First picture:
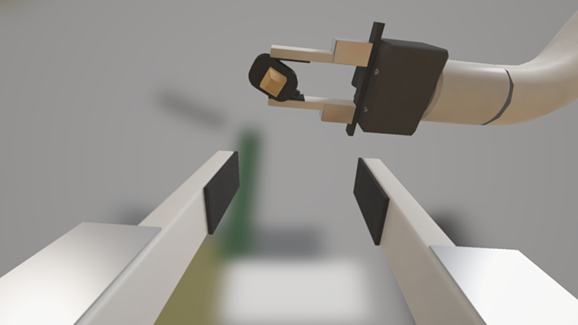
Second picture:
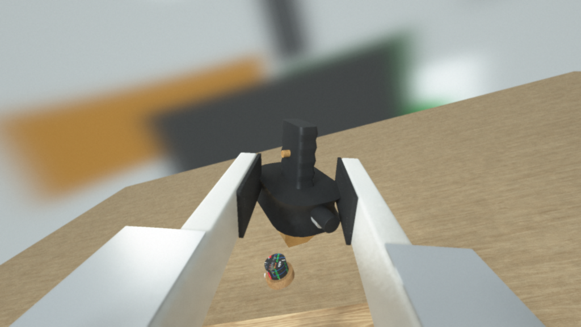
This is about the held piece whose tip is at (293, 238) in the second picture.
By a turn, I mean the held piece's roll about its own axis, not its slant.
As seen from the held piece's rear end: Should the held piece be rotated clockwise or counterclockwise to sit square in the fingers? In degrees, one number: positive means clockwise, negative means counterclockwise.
28

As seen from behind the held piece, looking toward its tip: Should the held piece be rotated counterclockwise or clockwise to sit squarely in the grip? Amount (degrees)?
28 degrees clockwise

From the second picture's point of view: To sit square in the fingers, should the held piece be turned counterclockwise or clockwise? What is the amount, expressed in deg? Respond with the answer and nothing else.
28 degrees clockwise
